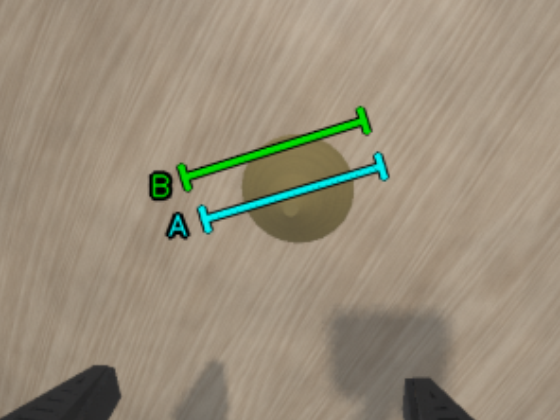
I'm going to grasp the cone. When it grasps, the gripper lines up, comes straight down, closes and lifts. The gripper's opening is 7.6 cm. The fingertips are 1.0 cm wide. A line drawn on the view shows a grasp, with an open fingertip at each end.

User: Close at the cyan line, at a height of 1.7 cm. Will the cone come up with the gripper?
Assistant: No
